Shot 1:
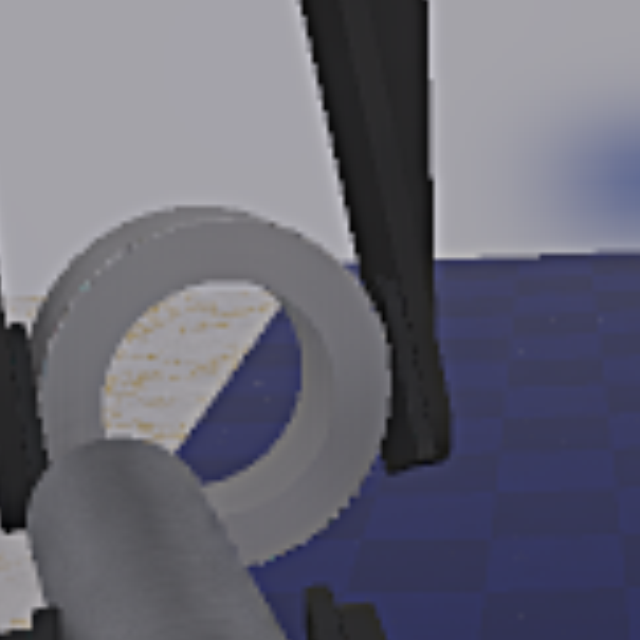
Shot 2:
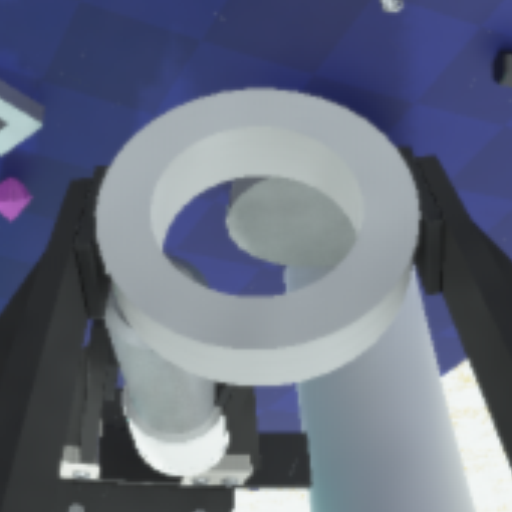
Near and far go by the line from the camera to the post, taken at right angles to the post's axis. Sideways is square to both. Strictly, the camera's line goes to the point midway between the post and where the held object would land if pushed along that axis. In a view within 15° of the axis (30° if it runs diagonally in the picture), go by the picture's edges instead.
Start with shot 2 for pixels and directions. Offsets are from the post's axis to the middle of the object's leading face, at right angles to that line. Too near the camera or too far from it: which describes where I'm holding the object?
Too near the camera.
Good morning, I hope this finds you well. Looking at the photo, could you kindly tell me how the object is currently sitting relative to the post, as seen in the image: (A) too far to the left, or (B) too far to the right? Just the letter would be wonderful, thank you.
B
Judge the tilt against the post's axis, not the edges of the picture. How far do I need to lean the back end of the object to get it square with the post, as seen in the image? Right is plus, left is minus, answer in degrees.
4°
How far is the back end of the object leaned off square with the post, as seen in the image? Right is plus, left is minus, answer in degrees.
-4°
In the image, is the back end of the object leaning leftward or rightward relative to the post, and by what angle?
Leftward, 4°
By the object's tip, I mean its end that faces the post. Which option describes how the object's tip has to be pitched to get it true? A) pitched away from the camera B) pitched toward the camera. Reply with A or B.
A
